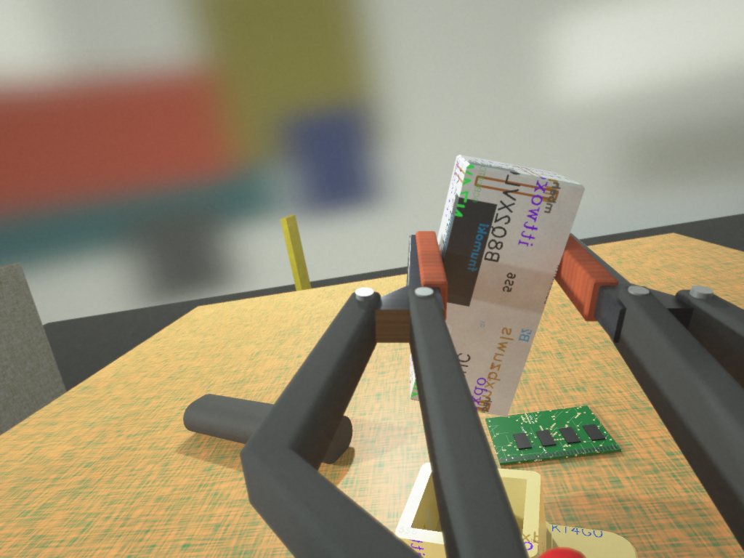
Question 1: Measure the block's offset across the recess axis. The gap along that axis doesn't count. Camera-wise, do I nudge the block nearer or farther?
nearer
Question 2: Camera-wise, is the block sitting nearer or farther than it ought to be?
farther
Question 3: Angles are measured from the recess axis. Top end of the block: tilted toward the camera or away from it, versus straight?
Toward
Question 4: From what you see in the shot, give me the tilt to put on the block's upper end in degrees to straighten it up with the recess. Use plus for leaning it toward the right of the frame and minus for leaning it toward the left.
-21°
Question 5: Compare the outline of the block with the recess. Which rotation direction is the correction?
Clockwise
